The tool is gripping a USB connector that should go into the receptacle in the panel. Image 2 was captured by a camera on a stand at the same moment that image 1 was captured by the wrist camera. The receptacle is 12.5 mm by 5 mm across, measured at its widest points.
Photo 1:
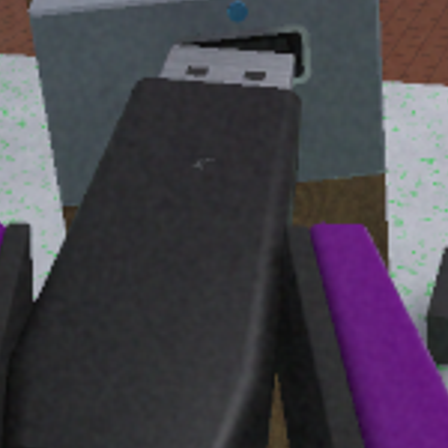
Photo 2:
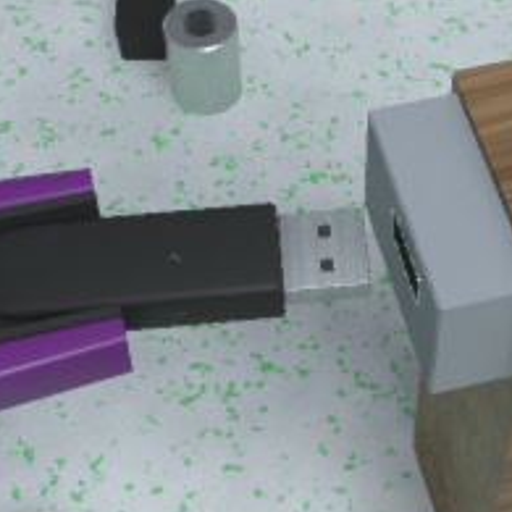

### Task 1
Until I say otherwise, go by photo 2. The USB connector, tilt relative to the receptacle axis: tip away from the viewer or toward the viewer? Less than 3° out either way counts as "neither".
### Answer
Toward
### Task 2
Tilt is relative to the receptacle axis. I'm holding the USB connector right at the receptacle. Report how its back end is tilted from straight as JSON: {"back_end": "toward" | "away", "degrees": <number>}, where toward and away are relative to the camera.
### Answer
{"back_end": "away", "degrees": 8}
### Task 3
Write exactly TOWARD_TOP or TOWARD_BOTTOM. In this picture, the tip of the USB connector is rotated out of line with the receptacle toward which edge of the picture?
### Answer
TOWARD_BOTTOM
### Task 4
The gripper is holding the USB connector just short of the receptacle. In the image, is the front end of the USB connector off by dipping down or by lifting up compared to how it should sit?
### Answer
down
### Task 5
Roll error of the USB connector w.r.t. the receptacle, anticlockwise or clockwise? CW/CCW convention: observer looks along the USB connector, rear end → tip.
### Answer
Clockwise
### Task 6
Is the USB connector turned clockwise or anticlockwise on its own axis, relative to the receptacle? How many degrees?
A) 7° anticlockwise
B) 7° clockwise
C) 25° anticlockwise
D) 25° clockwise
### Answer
B
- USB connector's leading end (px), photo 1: [231, 69]
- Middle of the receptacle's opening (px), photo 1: [241, 60]
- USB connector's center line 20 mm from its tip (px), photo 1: [203, 175]
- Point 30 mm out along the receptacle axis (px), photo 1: [270, 203]
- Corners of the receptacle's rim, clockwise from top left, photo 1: [178, 43], [301, 30], [304, 76], [183, 89]
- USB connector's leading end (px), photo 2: [367, 251]
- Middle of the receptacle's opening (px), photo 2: [405, 256]
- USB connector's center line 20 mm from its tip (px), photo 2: [223, 264]
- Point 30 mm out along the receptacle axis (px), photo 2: [193, 302]
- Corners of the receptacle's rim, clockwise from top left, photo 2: [393, 210], [419, 282], [417, 302], [392, 231]
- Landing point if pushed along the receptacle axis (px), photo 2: [403, 244]
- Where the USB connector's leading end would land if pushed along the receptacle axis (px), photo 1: [228, 50]
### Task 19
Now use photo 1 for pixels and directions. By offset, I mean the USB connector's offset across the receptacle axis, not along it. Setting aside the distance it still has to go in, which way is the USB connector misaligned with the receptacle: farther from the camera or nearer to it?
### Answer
Nearer
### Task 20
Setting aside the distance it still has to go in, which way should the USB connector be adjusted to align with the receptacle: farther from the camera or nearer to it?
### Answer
Farther
